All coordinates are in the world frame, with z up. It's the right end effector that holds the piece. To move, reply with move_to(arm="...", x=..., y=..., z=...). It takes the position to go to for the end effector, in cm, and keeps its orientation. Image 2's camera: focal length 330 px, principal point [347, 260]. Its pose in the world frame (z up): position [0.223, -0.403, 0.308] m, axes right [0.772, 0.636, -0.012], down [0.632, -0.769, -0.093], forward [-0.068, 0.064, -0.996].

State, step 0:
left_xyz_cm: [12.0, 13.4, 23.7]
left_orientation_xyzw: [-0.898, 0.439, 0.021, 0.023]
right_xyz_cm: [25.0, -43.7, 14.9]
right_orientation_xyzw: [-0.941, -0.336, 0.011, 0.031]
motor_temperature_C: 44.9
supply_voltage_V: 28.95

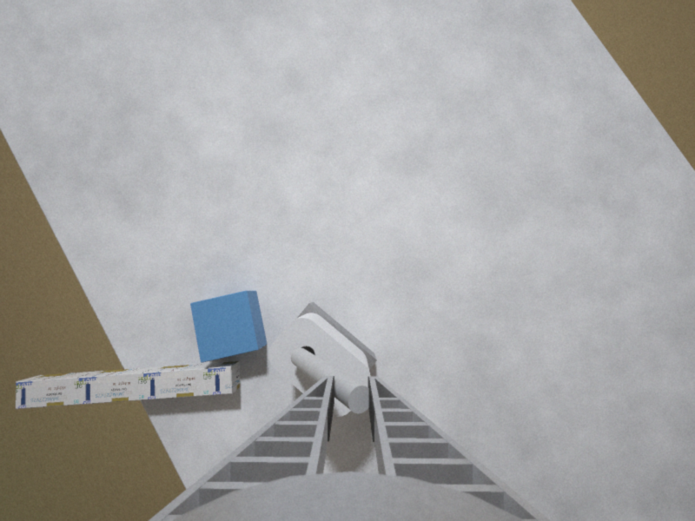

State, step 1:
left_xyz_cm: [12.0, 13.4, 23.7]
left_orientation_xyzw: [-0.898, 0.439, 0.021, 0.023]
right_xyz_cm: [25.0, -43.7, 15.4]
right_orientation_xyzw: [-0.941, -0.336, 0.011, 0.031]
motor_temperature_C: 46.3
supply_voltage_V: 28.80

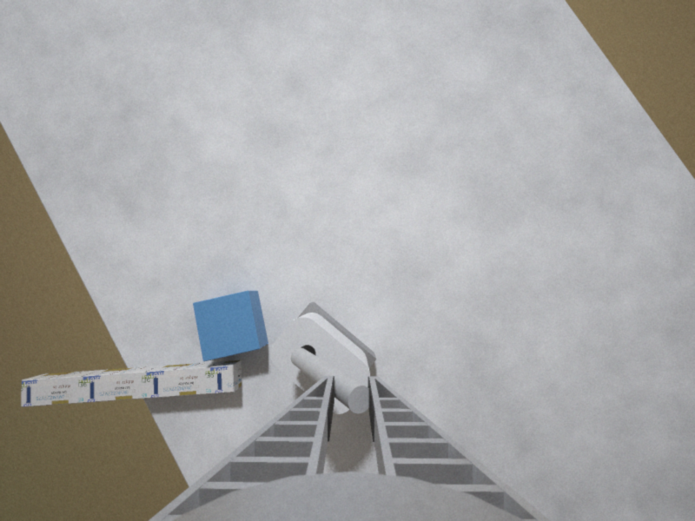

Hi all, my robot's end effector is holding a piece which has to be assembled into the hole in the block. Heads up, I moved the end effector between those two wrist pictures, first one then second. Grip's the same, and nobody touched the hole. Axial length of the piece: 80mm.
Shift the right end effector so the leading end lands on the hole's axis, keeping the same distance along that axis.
move_to(arm="right", x=25.3, y=-43.6, z=15.4)
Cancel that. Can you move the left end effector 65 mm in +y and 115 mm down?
move_to(arm="left", x=12.0, y=19.9, z=12.2)
